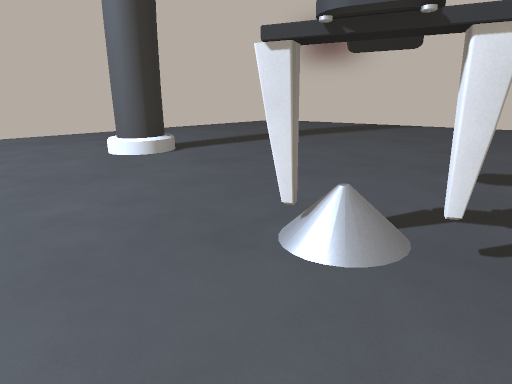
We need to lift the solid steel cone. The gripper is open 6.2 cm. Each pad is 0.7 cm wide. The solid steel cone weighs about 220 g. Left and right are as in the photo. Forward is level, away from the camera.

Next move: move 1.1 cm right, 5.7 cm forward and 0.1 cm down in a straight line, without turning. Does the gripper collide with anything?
No.
